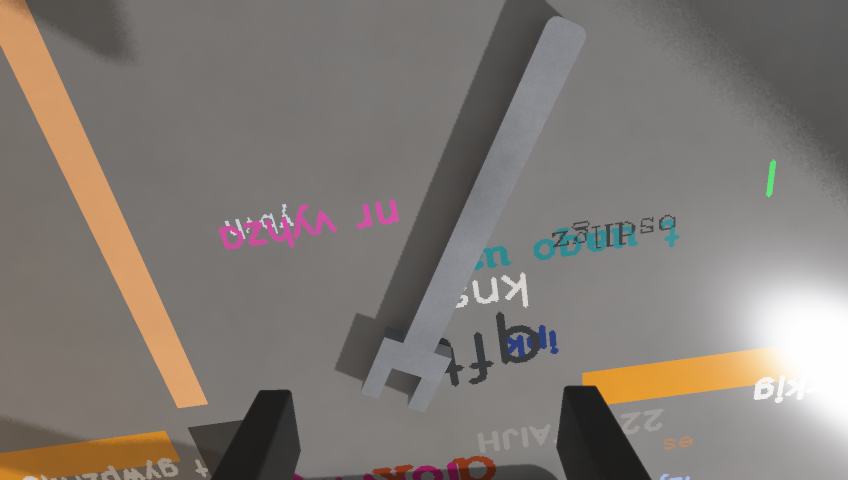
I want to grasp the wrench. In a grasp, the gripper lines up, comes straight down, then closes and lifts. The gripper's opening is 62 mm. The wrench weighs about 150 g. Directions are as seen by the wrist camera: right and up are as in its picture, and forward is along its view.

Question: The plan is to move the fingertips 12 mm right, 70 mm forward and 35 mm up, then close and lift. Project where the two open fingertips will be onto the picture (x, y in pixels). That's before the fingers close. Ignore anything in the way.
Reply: [376, 261] and [538, 258]

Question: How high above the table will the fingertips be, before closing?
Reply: 5 mm

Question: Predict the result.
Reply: It's held firmly, and lifts cleanly.

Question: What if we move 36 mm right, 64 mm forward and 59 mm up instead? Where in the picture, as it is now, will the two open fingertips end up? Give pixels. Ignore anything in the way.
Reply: [440, 197] and [607, 195]

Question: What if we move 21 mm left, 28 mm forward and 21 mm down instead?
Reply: [251, 456] and [461, 453]

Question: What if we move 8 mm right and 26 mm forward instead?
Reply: [348, 388] and [562, 385]

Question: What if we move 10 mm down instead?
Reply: [296, 463] and [559, 460]

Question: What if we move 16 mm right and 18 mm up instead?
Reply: [364, 347] and [628, 343]

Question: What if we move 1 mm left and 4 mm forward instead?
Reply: [296, 416] and [551, 413]

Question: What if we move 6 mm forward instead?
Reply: [303, 412] and [552, 409]
